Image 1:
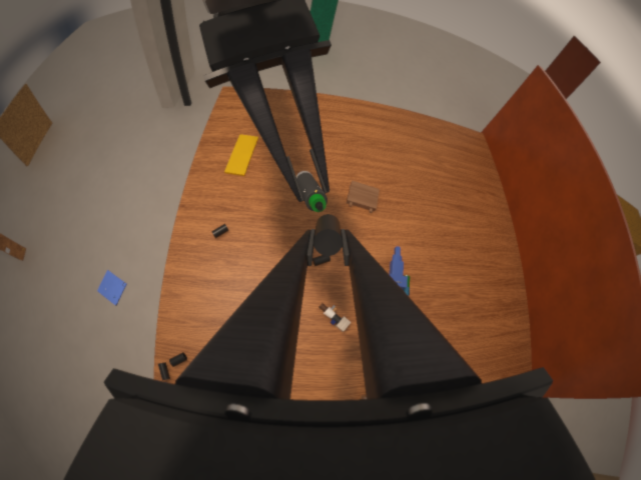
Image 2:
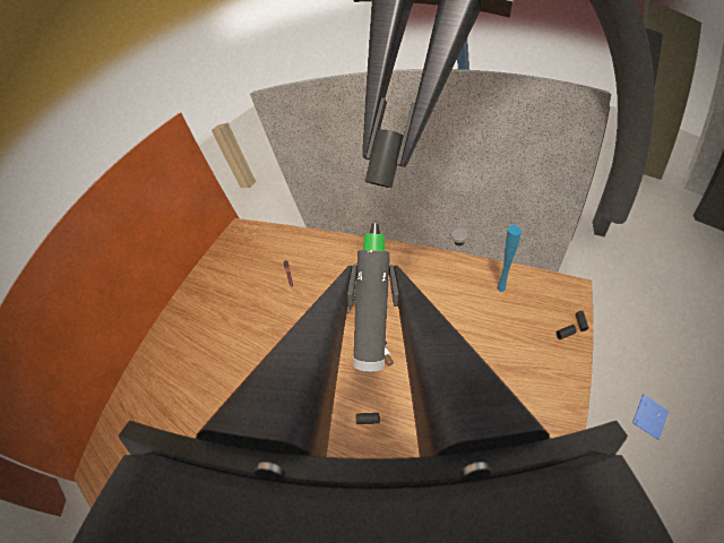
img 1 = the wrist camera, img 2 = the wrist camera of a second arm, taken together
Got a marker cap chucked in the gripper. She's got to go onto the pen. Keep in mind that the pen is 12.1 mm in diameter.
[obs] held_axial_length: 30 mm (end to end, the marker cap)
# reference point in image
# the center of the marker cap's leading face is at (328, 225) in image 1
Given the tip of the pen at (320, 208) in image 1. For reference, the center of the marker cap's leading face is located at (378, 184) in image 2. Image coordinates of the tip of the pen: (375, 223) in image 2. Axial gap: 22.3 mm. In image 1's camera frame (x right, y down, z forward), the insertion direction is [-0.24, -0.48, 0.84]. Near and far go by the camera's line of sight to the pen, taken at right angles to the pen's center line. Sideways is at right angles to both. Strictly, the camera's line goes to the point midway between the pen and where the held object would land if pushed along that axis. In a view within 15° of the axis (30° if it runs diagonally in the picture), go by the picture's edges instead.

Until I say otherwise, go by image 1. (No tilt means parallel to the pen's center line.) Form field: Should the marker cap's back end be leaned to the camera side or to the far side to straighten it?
The back end should be leaned 12.7° to the far side.
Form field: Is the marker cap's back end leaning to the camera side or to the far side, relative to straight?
The back end leans 12.7° to the camera side.
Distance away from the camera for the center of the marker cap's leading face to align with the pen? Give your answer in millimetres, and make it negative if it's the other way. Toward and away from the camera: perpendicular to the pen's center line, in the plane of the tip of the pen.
-3.2
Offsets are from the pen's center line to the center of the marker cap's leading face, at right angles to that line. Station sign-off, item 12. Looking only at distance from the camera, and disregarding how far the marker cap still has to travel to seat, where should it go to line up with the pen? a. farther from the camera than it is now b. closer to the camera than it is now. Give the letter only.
b
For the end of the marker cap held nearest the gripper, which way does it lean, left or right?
left
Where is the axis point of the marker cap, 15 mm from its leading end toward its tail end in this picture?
(328, 233)
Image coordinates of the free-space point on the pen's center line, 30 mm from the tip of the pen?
(330, 226)
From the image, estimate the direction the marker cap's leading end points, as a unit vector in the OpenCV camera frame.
[-0.01, -0.38, 0.93]
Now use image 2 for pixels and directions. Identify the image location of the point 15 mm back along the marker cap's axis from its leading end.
(384, 158)
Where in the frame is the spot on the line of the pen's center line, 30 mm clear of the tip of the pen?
(377, 169)
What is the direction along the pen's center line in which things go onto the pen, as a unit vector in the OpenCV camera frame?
[-0.05, 1.00, 0.06]
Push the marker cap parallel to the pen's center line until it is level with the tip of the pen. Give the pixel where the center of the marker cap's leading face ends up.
(376, 224)
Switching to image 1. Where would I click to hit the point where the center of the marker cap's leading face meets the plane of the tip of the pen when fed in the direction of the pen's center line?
(320, 212)
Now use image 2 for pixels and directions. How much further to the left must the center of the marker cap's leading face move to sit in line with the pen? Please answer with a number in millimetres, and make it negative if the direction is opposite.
0.6
